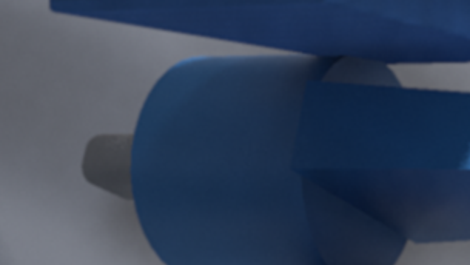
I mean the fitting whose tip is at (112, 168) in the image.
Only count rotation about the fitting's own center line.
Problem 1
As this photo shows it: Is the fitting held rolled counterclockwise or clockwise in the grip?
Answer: clockwise
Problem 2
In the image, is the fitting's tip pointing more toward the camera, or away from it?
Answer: away
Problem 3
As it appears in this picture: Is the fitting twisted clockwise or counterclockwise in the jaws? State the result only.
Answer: clockwise
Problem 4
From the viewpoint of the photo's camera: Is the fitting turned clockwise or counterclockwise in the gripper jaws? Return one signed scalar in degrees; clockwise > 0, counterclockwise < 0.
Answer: 17.9
